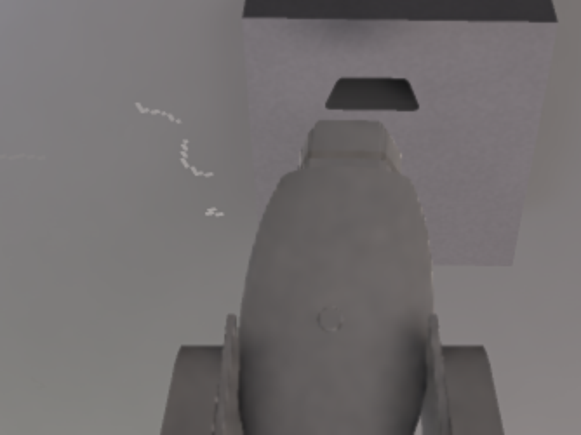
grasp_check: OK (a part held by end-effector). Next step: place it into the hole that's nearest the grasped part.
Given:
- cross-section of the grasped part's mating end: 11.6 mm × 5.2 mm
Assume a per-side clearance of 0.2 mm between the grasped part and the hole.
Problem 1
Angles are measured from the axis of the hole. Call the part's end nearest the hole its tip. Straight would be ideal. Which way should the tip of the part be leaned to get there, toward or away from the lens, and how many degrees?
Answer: Away from the lens, 9°

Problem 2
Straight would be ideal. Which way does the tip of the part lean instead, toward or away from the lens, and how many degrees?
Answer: Toward the lens, 9°

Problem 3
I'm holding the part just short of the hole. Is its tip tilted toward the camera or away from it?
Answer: Toward the camera.

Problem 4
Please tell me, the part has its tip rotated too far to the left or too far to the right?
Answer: Too far to the right.

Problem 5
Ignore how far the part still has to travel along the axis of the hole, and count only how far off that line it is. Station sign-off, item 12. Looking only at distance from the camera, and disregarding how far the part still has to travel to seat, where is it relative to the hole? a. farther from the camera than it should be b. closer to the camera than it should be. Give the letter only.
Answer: b

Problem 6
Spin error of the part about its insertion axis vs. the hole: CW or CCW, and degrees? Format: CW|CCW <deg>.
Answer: CCW 4

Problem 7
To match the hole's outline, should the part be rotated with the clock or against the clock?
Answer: with

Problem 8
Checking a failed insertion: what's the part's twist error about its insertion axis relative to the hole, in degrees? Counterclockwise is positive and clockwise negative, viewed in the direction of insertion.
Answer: 4°

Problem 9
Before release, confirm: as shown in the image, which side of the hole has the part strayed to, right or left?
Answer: Left

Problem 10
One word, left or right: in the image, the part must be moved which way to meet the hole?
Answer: right
